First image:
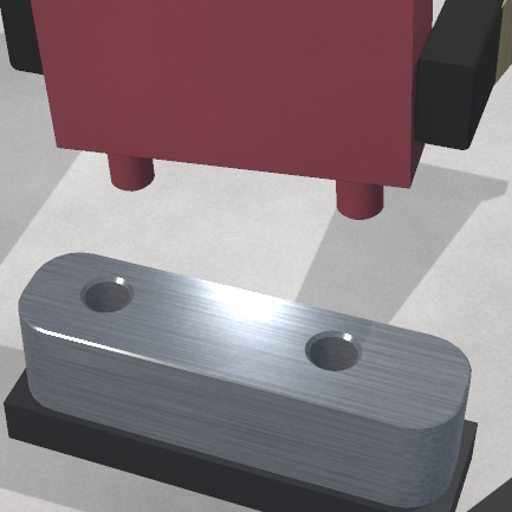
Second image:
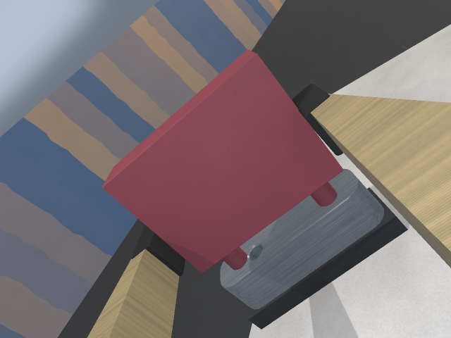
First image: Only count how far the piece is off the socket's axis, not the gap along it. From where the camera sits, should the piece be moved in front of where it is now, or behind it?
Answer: in front
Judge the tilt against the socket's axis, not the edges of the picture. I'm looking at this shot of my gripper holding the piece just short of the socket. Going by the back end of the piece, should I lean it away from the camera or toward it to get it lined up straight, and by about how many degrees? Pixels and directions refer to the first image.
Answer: Toward the camera, 2°
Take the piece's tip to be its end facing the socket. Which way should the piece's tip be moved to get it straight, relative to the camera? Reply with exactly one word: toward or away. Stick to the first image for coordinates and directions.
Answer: away
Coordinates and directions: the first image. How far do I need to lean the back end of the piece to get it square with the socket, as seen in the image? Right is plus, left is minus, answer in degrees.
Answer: 4°
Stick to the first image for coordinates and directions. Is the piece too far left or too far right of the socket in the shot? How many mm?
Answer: Right, 5.1 mm
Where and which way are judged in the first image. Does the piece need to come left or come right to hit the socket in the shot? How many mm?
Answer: Left, 5.1 mm
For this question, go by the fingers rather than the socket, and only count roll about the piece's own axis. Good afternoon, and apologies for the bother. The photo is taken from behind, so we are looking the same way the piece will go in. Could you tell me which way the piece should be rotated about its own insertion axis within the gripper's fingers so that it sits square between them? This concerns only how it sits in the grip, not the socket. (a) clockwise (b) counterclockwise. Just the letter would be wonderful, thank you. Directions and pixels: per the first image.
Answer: a
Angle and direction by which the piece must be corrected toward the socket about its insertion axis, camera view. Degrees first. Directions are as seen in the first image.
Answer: 3° clockwise
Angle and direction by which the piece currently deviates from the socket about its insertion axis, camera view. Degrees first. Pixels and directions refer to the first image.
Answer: 3° counterclockwise
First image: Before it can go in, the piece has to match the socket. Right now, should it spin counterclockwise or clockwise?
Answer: clockwise
